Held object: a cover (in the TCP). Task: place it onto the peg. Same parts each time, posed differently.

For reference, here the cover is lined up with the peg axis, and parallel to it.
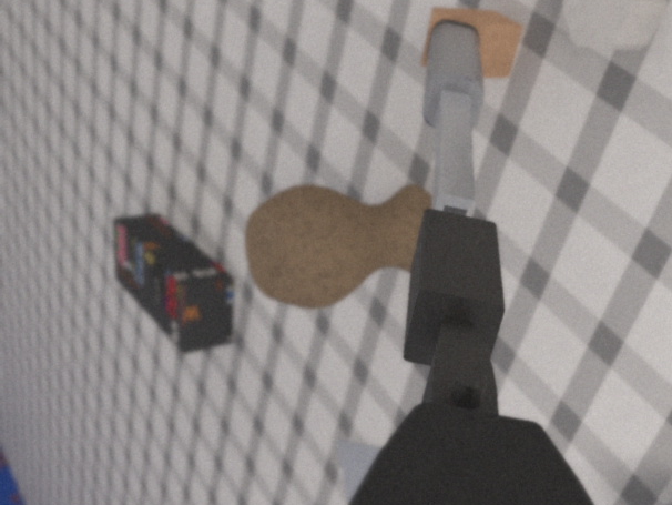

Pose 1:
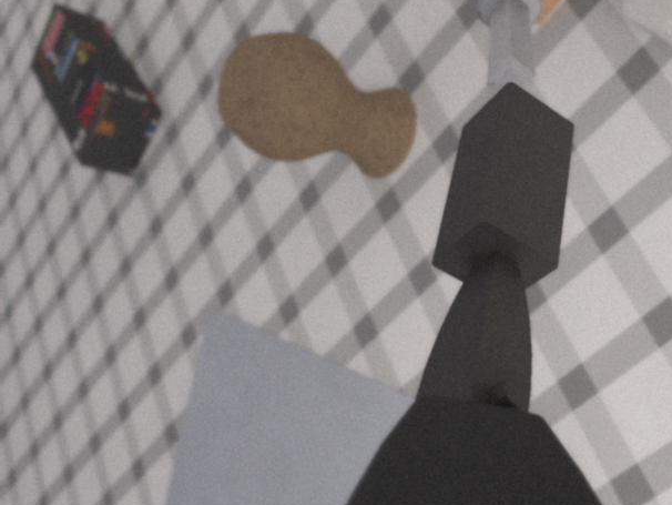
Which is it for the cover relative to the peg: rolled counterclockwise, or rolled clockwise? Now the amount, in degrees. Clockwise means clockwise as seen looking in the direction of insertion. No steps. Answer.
1° counterclockwise

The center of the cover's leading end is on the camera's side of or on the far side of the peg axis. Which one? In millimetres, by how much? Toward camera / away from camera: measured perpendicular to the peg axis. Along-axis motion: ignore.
3.7 mm to the camera's side

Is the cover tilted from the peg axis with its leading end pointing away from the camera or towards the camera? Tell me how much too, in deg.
23° towards

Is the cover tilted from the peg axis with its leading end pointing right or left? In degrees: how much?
8° right

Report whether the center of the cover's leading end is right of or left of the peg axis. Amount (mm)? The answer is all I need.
0.8 mm right

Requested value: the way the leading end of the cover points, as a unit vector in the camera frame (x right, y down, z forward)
[0.16, -0.81, 0.56]

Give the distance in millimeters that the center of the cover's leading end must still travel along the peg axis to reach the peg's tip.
32.8 mm

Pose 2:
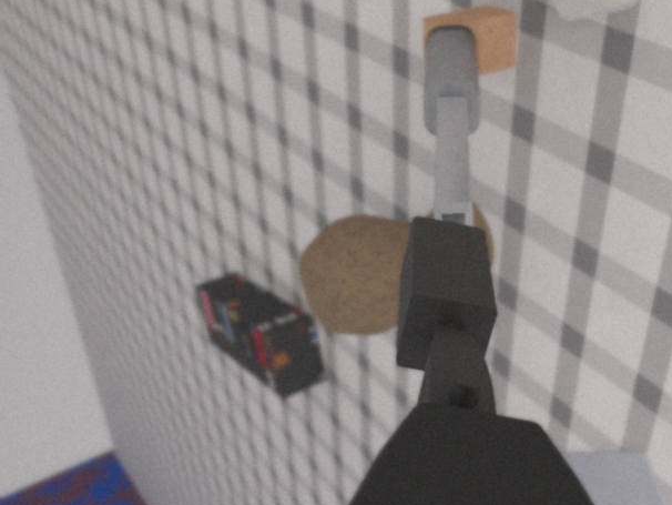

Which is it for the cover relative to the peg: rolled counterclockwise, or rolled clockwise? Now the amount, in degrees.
14° clockwise

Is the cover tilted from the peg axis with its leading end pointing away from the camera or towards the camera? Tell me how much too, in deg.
1° away

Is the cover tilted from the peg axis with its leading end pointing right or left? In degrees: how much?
2° left

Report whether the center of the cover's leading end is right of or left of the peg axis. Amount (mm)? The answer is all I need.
1.9 mm left

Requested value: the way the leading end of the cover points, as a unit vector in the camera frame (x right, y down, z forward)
[-0.03, -0.51, 0.86]

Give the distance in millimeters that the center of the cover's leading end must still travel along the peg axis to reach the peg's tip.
10.5 mm

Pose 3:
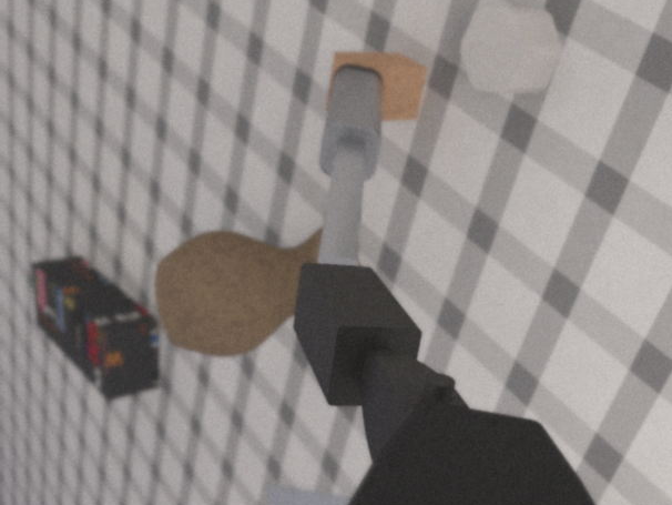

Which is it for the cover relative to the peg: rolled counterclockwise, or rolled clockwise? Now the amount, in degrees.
0°

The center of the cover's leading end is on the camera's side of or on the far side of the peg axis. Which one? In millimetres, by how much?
0.0 mm

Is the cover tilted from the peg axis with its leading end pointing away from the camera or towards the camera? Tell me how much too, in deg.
9° away

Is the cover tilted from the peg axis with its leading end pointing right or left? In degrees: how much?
15° left

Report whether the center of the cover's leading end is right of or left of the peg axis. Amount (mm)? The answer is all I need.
0.1 mm left

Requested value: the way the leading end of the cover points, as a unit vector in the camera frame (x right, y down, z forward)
[-0.35, -0.38, 0.85]

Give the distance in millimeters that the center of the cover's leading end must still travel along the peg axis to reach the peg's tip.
6.7 mm

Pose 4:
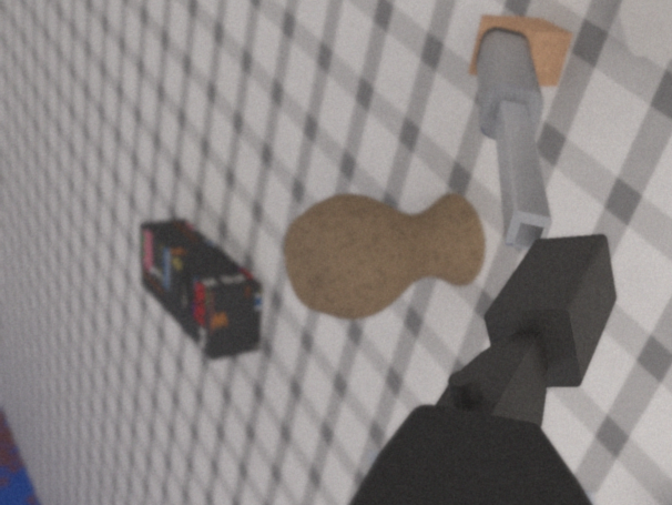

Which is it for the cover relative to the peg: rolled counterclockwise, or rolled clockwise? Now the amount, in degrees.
27° counterclockwise

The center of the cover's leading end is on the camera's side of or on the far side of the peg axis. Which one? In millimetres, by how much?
3.2 mm to the far side

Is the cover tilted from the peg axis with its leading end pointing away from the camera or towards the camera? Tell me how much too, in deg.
7° away

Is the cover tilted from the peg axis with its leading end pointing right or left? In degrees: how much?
19° right

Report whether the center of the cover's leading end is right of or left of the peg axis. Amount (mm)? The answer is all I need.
6.3 mm right

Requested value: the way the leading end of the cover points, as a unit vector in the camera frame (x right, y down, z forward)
[0.35, -0.46, 0.81]

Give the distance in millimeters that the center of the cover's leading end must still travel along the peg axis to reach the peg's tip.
8.1 mm

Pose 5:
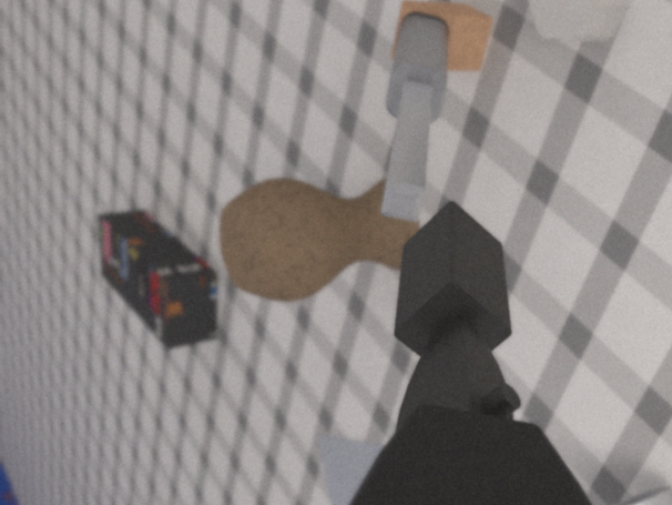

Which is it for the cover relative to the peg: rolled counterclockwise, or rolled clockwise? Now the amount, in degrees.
31° clockwise

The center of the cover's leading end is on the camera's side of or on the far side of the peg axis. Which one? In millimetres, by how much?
0.8 mm to the far side

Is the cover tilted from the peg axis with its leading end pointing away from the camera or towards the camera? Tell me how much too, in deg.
0°

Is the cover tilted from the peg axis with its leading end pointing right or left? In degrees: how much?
0°

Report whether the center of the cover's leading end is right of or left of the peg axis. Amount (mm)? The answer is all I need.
8.5 mm right

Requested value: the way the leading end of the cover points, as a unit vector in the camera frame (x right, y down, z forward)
[0.00, -0.54, 0.84]

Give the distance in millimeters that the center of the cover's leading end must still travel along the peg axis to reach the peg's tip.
12.0 mm

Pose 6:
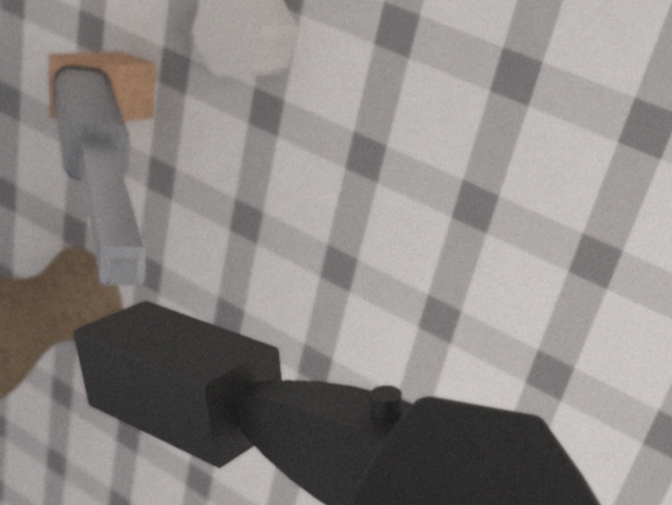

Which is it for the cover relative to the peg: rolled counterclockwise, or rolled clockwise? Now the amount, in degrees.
9° counterclockwise

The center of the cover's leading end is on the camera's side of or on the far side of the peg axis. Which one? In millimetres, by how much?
1.4 mm to the far side

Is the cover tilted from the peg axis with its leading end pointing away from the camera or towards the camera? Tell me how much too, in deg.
4° away

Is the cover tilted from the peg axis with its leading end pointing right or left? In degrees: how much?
32° left

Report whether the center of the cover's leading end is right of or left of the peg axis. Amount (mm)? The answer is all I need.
2.9 mm left

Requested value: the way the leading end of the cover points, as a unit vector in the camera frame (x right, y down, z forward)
[-0.83, -0.24, 0.50]

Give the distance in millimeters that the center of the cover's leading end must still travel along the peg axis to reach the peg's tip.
22.0 mm

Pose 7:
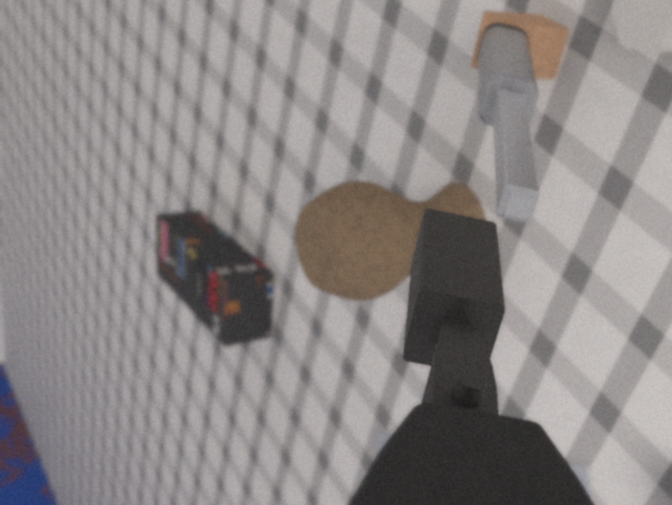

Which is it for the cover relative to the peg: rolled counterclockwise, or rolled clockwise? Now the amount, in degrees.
0°

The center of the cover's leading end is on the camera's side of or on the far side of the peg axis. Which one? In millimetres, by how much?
2.7 mm to the camera's side

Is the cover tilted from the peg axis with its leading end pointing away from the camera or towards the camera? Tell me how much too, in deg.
0°

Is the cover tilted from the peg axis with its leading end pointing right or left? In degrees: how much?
1° left

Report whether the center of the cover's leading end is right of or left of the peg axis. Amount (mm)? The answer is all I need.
11.1 mm left

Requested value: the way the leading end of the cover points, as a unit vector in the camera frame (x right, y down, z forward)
[0.00, -0.53, 0.85]

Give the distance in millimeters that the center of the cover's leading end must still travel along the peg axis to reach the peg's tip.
19.8 mm
